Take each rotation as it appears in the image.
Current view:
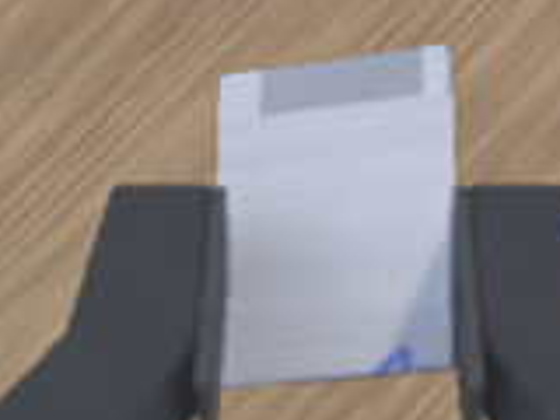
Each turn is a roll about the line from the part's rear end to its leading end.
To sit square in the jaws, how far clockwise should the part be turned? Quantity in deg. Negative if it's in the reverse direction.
21
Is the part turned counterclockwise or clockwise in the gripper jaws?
Counterclockwise
